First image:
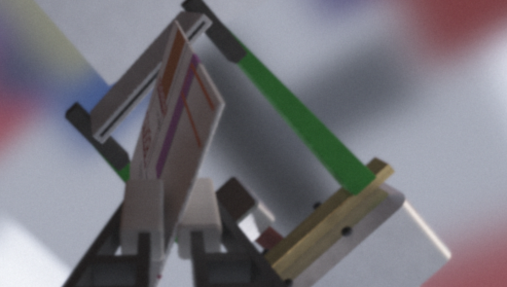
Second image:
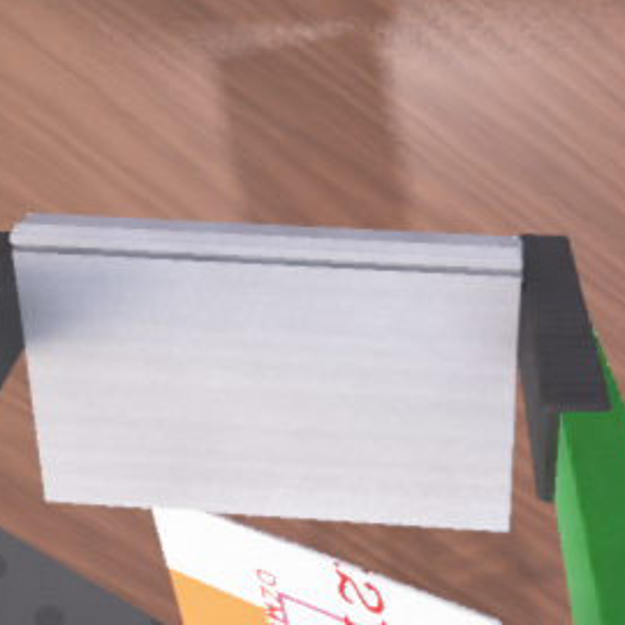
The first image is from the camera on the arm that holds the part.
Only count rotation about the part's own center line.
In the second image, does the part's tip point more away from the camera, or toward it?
toward
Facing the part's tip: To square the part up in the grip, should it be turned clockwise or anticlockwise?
clockwise
